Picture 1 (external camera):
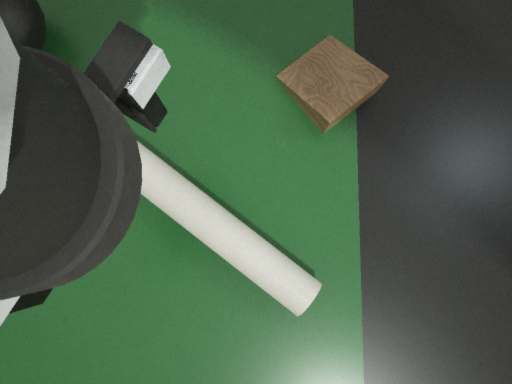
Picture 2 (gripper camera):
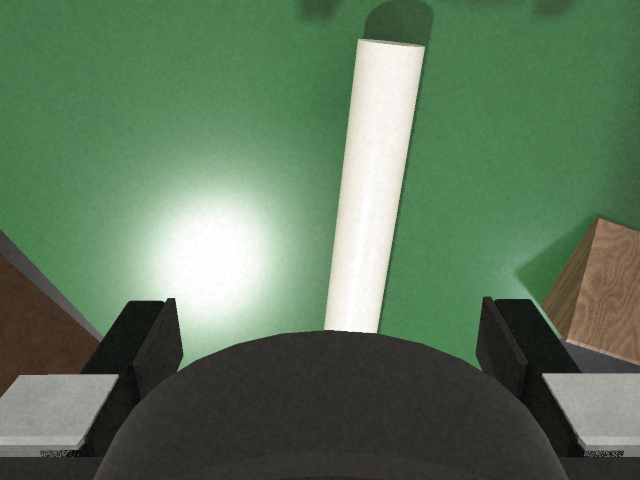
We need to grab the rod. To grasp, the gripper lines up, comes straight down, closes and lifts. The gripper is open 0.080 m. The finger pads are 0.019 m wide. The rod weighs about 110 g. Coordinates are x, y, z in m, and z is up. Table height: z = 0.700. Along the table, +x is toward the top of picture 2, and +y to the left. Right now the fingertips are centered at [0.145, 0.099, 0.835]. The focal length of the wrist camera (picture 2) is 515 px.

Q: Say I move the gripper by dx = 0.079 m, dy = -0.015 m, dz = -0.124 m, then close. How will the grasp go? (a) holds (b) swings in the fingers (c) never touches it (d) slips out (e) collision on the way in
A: c
